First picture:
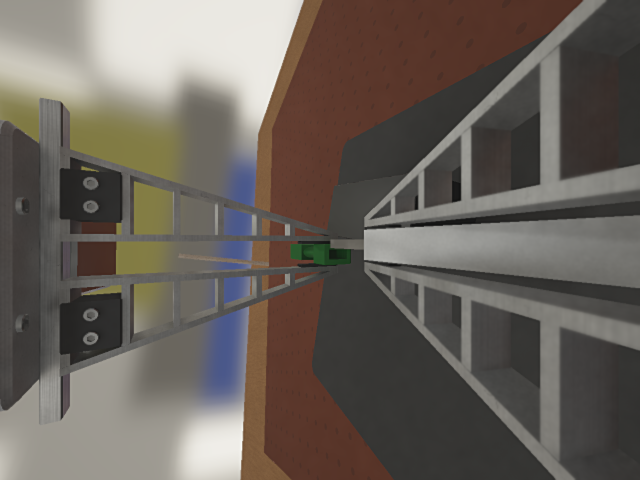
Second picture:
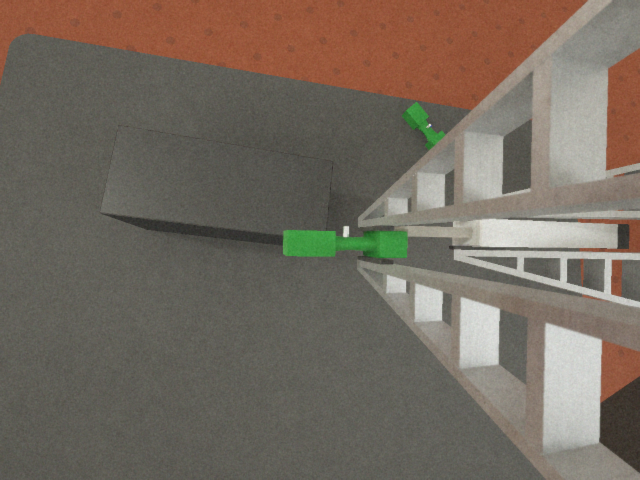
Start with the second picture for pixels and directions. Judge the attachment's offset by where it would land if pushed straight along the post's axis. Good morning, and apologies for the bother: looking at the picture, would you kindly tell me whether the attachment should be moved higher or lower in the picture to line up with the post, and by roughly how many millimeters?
Higher, by 5 mm
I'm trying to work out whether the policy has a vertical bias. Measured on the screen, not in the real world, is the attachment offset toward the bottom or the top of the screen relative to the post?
Bottom
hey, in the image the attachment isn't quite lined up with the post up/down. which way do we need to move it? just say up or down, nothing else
up
